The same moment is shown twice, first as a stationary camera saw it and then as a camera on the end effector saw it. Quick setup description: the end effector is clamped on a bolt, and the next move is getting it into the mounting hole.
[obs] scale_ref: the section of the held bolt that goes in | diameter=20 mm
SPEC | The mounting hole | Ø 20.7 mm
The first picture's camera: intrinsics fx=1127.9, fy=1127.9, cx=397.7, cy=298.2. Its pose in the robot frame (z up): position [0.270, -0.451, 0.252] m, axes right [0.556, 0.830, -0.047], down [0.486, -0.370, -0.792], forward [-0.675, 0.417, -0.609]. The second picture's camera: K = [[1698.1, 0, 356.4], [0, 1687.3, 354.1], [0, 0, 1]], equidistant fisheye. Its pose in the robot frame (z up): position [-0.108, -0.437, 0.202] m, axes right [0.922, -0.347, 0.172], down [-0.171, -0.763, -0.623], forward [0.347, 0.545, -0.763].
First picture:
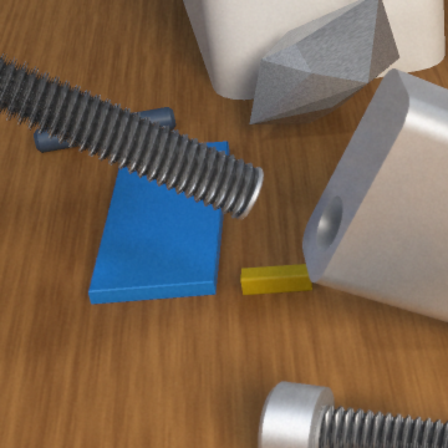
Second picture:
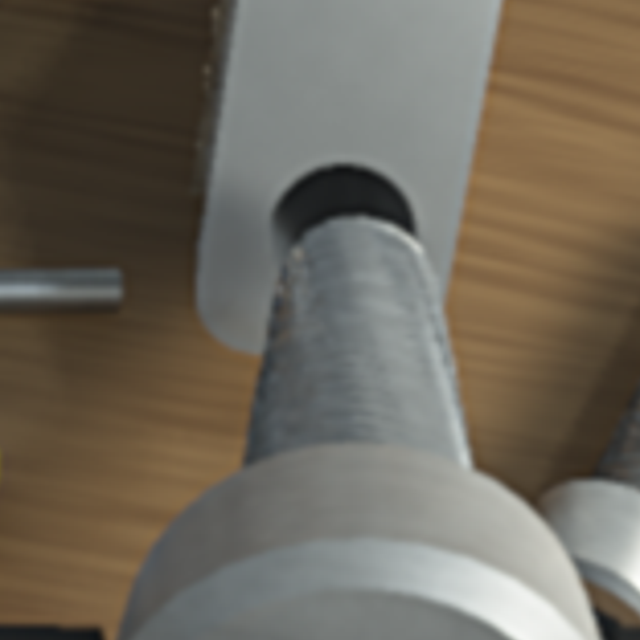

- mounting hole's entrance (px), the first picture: (329, 224)
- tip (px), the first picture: (251, 194)
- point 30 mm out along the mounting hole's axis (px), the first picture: (250, 198)
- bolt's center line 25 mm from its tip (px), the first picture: (183, 164)
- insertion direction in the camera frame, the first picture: [0.87, 0.26, 0.42]
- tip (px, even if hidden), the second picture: (356, 294)
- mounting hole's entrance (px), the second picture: (342, 234)
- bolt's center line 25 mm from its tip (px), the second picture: (356, 349)
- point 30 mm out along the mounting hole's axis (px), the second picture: (356, 304)
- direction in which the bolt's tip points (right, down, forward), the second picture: [0.00, -0.27, 0.96]
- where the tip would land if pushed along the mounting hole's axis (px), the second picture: (343, 224)
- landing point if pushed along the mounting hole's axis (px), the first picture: (331, 220)
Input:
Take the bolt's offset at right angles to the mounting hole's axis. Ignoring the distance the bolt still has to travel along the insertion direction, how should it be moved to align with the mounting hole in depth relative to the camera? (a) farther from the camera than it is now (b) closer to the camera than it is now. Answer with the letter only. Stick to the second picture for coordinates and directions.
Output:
a
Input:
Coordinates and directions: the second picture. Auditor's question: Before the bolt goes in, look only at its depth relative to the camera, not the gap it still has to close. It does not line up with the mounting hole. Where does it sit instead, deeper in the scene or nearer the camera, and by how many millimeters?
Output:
Nearer the camera, 1 mm
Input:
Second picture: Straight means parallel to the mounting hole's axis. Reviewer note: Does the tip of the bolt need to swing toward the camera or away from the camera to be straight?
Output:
The tip needs to swing 5° toward the camera.
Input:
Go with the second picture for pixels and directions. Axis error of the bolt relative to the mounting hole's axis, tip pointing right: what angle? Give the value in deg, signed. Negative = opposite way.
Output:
3
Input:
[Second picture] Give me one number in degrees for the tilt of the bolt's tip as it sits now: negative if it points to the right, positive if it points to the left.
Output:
-3°
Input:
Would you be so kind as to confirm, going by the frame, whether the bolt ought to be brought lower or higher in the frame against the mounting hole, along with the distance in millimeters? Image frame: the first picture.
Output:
Lower, 1 mm
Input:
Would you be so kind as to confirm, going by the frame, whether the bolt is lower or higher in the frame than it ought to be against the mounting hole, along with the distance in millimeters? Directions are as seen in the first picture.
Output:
Higher, 1 mm
